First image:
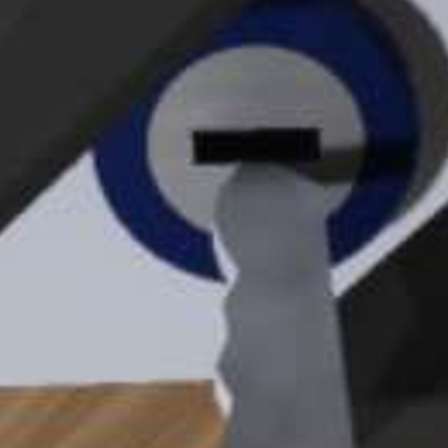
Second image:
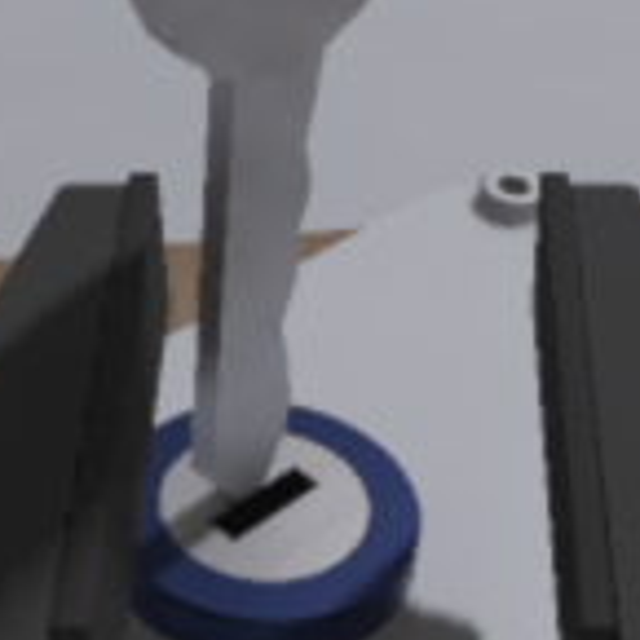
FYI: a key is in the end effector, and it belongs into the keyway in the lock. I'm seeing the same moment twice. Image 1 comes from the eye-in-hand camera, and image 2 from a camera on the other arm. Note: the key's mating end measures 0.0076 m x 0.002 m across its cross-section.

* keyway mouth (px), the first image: (256, 145)
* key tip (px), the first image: (257, 178)
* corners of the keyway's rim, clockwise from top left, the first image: (191, 129), (320, 126), (320, 161), (193, 165)
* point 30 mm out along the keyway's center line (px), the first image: (274, 402)
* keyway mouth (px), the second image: (264, 503)
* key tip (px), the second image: (241, 483)
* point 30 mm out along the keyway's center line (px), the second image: (311, 122)
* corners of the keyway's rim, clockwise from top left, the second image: (206, 522), (294, 465), (320, 485), (233, 543)
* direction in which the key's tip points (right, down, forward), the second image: [-0.09, 0.82, 0.56]
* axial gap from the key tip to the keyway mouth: 0 mm
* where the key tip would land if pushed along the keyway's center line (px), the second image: (241, 485)
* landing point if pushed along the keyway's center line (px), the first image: (257, 176)
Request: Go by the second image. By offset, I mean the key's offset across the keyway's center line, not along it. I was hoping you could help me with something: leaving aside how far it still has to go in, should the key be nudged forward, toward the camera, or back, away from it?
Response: forward
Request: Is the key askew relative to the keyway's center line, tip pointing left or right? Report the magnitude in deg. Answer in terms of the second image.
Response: 2° right
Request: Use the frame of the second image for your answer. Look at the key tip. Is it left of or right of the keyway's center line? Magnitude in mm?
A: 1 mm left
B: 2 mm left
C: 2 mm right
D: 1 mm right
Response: B
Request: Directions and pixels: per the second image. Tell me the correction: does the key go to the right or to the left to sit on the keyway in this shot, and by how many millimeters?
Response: To the right, 2 millimeters
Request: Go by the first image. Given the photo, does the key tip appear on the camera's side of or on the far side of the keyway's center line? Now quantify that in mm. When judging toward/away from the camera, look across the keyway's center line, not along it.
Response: 2 mm to the far side
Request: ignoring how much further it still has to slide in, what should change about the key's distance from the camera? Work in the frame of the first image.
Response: make it closer
